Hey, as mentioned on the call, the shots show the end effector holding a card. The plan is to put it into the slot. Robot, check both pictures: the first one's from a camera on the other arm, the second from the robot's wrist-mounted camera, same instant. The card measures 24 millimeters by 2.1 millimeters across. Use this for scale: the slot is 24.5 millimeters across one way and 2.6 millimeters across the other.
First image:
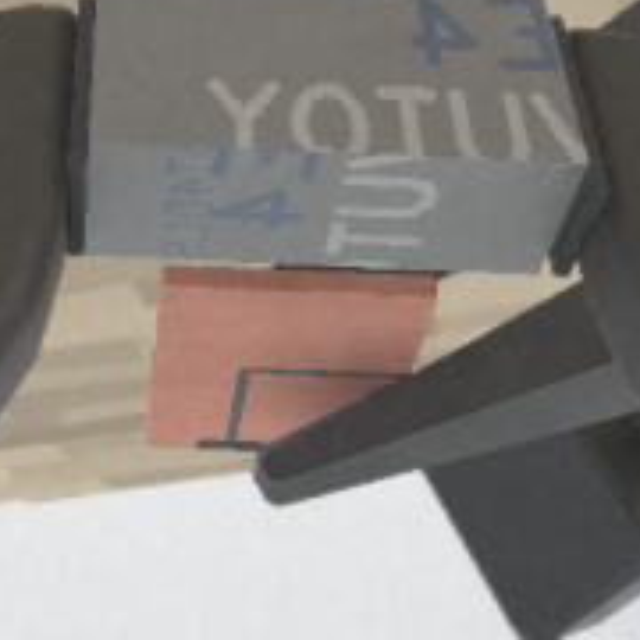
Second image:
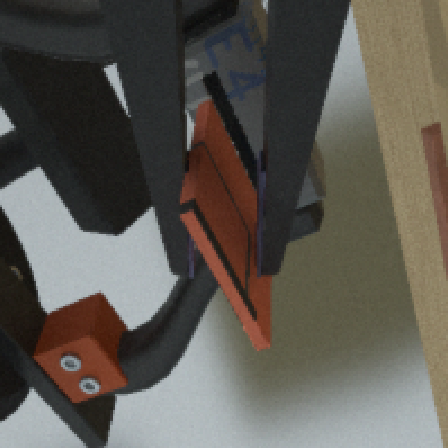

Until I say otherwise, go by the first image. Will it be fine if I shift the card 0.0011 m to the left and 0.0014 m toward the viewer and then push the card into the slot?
Yes. It's already straight, so go ahead.

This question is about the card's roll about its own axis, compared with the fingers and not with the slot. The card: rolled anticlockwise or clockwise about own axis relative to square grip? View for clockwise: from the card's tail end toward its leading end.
Anticlockwise
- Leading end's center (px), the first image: (299, 280)
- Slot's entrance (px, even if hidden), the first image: (303, 199)
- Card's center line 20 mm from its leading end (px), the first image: (274, 387)
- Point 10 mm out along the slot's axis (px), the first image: (289, 265)
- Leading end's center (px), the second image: (238, 170)
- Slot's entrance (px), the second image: (239, 141)
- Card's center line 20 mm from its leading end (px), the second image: (232, 237)
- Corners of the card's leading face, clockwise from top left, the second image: (198, 103), (210, 97), (272, 228), (261, 232)
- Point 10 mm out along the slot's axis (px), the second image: (237, 168)
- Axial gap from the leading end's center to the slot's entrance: 0.0141 m
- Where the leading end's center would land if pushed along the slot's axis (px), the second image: (241, 131)
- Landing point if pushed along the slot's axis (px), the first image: (321, 189)
